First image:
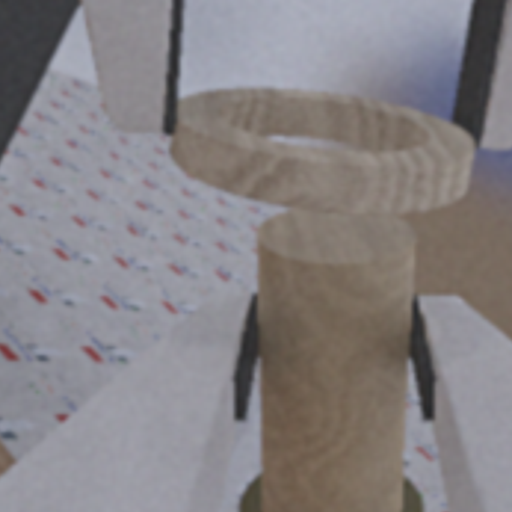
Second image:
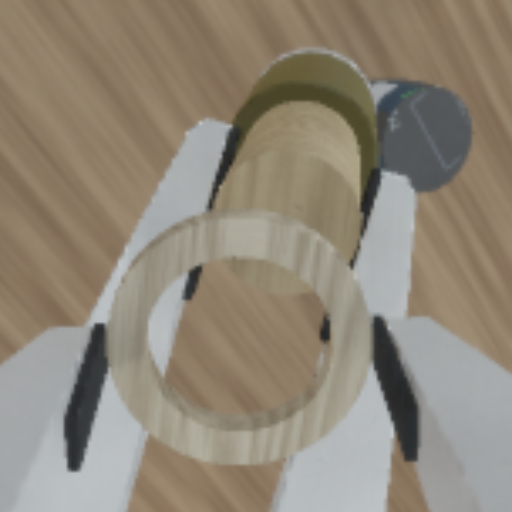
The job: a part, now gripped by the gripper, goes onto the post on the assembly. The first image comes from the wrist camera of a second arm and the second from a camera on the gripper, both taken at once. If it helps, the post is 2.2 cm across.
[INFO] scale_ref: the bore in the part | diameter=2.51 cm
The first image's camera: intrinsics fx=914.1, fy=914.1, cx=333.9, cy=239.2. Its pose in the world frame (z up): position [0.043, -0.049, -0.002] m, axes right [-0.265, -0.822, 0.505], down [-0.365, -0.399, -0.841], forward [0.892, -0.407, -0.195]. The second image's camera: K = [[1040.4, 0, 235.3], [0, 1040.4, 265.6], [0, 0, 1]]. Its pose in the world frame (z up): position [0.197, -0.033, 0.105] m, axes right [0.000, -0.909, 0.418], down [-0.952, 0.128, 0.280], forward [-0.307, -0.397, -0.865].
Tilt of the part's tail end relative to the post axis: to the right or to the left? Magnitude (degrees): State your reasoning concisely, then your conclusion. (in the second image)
Leading end at [239, 331]
10 mm back along its center line: [239, 360]
If it were straight, that would be at [230, 360]
The difference has a component of 8.7 px to the right
At about 7.77 px/mm, that's 8.7 / 7.77 = 1.1 mm
Its tail end leans asin(1.1 / 10) = 6° that way, so its leading end points to the left
So: Right, 6 deg
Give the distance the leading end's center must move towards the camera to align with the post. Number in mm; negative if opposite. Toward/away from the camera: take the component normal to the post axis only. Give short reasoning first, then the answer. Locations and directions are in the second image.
The second image: leading end at [239, 331], post at [285, 224]
The first image: leading end at [319, 165], post at [335, 232]
Let g be the gap along the axis, d the offset away from the second image's camera, and s the offset to the right in the second image
s ≈ -2.6 mm
In the second image it looks 15.9 mm out along the axis: 0.27 g + 0.96 d + 0.03 s = 15.9
In the first image it looks 8.0 mm out along the axis: 0.93 g - 0.37 d + 0.02 s = 8.0
Solving: g = 13.7 mm, d = 12.8 mm
So: 12.8
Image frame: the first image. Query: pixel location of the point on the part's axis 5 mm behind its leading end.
[324, 124]
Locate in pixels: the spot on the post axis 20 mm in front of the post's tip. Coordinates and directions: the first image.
[337, 89]
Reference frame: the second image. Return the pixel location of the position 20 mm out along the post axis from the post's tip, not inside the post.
[276, 266]
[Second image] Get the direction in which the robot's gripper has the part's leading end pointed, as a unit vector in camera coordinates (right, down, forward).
[-0.01, -0.31, 0.95]
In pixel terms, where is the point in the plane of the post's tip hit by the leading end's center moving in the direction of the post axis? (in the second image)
[248, 298]
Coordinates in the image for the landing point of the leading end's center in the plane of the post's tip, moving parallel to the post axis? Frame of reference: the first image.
[318, 269]
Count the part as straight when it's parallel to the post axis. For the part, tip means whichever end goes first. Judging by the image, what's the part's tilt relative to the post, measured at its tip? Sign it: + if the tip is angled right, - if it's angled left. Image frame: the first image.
-6°
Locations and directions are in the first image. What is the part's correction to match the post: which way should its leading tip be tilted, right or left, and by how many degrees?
Right, 6 degrees
